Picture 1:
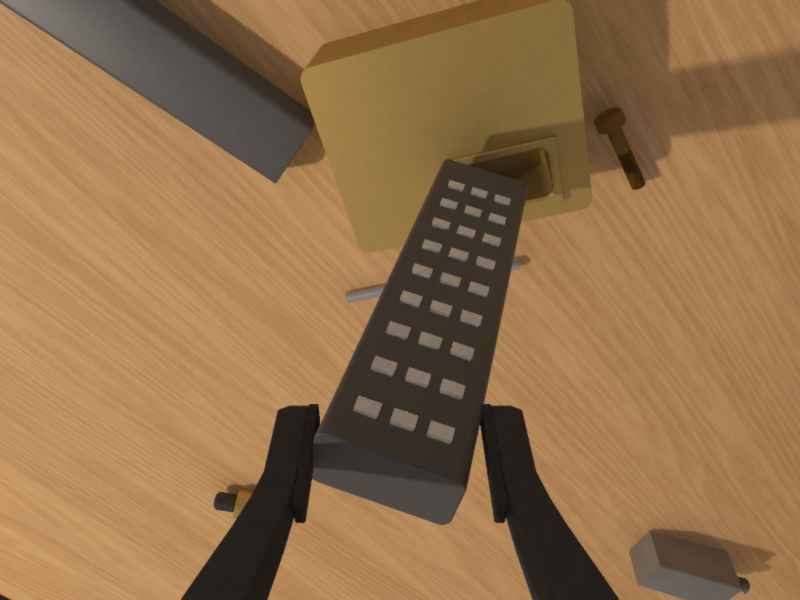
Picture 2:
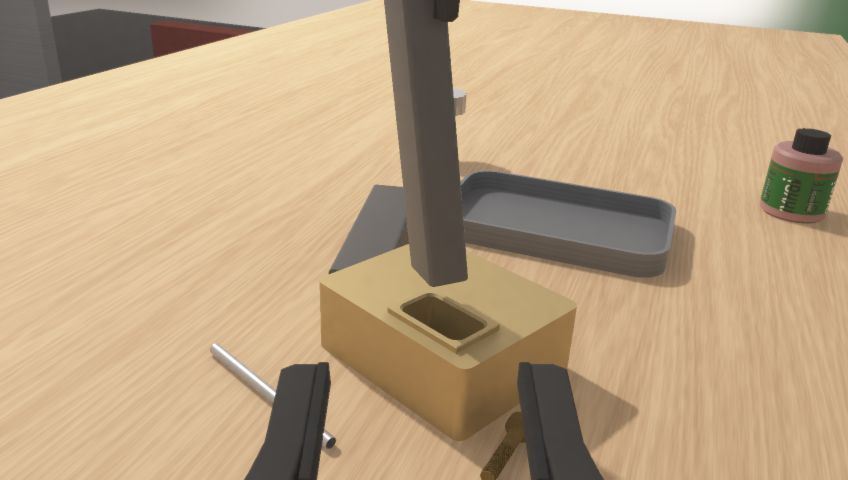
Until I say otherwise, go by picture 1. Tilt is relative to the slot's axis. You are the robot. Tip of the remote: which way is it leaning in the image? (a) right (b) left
a
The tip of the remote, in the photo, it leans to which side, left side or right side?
right
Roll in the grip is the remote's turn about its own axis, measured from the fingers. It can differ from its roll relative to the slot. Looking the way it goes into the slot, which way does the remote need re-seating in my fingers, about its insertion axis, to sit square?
Counterclockwise
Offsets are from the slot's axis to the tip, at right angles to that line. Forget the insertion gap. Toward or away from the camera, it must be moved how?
Away from the camera
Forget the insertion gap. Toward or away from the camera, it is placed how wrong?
Too much toward the camera
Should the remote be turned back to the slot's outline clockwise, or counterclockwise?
counterclockwise
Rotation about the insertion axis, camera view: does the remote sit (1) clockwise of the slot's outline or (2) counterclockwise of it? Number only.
1
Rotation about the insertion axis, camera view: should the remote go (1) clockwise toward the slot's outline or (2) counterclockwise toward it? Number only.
2
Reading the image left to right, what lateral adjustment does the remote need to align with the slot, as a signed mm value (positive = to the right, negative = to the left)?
+9.3 mm
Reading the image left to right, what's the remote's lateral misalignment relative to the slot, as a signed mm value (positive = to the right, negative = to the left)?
-9.3 mm
